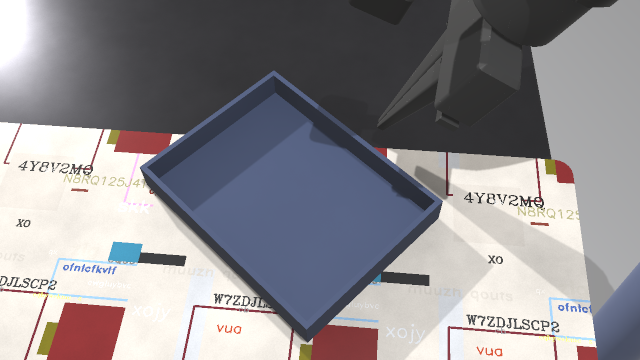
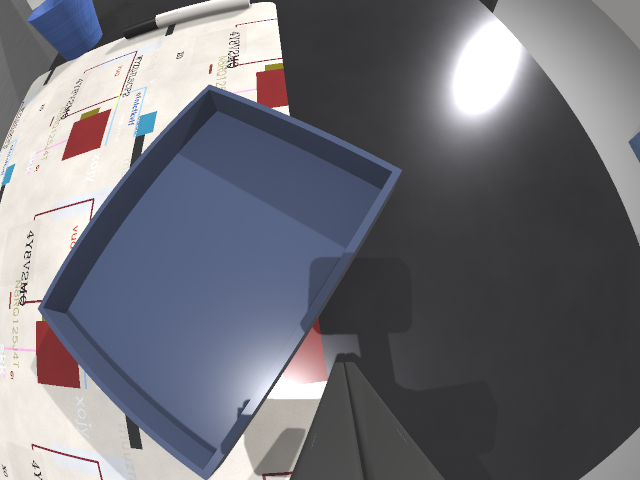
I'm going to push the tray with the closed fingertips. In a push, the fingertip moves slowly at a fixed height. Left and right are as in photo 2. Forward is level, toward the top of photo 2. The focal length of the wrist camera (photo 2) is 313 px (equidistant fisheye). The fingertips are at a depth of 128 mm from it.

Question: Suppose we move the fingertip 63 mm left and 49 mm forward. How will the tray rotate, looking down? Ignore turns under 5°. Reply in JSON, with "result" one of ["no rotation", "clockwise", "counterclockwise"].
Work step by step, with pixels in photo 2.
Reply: The push goes from (343, 366) to (209, 259).
In photo 2, it goes mostly left.
The center of mass is at (203, 255). Projected to the push's height, it's at (195, 247).
The push's line passes through the center of mass.
Pushing left, through the center of mass, slides it with almost no turn.
Answer: {"result": "no rotation"}
